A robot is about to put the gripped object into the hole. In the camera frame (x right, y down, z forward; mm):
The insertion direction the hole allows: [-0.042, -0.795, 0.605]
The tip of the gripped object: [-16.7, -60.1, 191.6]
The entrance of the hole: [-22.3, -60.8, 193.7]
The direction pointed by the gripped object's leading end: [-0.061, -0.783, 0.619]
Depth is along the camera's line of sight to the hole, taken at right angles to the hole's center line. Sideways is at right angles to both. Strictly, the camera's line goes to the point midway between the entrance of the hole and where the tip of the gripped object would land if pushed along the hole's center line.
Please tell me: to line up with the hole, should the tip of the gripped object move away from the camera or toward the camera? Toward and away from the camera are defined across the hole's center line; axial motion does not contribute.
Away

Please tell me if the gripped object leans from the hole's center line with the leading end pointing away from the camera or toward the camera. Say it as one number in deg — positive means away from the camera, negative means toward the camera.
1

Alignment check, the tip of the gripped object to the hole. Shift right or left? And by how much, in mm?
5.4 mm left

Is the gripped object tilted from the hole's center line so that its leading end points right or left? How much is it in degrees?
1 deg left
